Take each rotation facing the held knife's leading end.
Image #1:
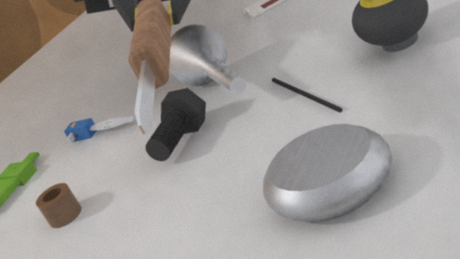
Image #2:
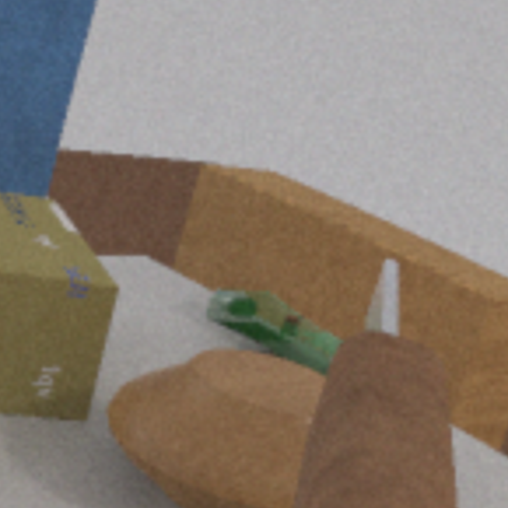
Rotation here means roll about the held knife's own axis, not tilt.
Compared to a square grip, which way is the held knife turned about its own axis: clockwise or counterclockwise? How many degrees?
17.2 degrees counterclockwise
